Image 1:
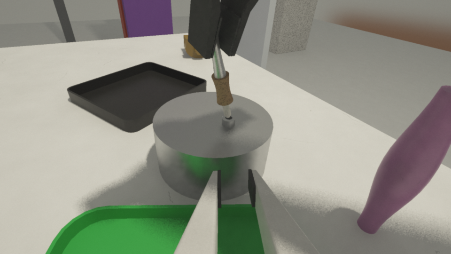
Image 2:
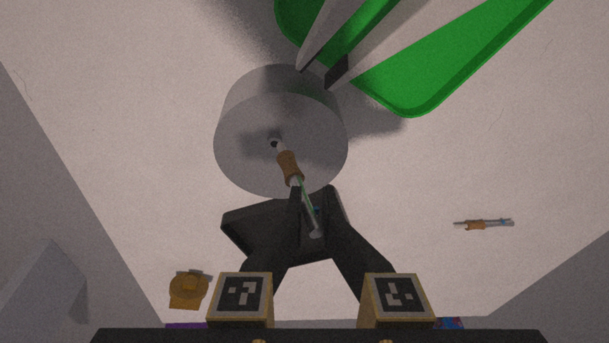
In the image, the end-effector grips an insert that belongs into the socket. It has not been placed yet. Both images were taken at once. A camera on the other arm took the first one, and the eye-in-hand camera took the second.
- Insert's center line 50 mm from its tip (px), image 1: (217, 58)
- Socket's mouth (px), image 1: (228, 117)
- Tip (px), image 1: (228, 116)
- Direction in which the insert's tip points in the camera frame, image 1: [0.15, 0.72, 0.68]
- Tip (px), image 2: (279, 143)
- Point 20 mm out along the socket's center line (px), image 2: (274, 162)
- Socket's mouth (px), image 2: (274, 144)
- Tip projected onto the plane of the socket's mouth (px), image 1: (227, 120)
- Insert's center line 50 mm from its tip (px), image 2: (301, 194)
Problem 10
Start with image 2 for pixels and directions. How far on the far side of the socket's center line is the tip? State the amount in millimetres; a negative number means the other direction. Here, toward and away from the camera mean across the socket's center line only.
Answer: -3.6
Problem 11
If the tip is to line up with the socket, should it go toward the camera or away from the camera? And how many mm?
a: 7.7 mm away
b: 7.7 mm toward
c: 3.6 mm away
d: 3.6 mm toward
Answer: c
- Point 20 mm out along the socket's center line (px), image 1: (230, 95)
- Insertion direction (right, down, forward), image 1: [-0.05, 0.82, 0.57]
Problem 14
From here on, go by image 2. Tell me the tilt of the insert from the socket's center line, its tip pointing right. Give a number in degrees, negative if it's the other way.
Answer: -14.5
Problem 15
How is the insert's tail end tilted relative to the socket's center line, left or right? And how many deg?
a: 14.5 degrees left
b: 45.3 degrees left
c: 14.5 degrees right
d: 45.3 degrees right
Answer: c
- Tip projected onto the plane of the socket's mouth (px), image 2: (279, 140)
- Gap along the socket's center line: 4.0 mm
